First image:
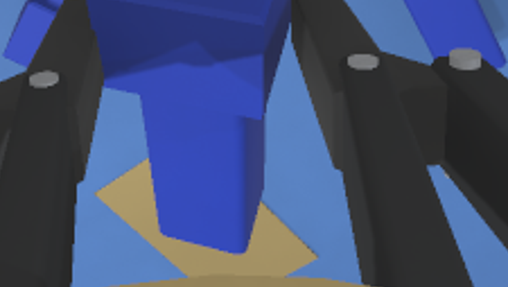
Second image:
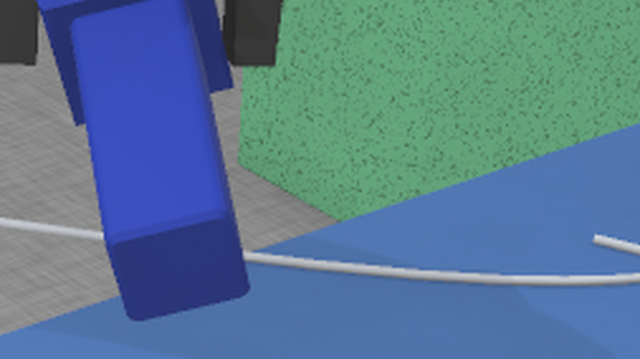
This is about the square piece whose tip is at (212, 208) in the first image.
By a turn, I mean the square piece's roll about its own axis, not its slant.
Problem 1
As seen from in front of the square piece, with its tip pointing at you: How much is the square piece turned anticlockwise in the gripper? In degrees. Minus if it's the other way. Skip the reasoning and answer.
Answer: 19
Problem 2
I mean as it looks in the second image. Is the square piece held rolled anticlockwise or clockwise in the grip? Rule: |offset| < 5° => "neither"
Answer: anticlockwise
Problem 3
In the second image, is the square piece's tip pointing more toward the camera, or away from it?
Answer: toward
